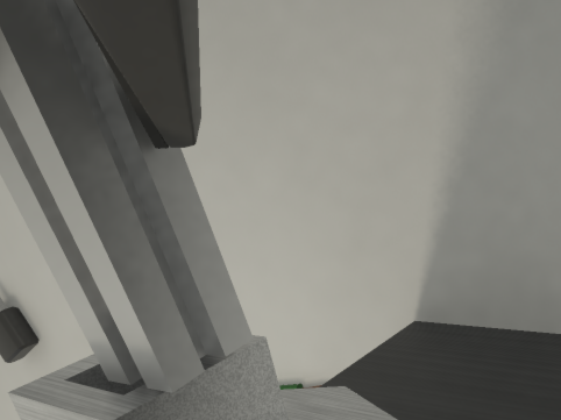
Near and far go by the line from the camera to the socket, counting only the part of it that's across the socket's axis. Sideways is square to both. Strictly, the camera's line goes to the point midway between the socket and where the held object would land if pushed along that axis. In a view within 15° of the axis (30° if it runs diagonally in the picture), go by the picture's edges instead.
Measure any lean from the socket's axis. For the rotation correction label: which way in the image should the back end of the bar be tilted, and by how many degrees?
Right, 4.9°

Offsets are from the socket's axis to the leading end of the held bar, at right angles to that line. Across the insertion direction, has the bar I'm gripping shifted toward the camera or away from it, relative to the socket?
It has shifted toward the camera.

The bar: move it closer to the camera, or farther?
Farther

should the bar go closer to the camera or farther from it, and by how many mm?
farther from the camera, 6 mm

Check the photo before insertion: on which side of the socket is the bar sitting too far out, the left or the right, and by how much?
The right, 6 mm

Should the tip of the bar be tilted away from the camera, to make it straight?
No

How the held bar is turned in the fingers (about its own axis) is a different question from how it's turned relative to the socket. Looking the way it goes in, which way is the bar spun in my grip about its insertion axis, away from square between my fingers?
Clockwise

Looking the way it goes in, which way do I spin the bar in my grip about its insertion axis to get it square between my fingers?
Counterclockwise
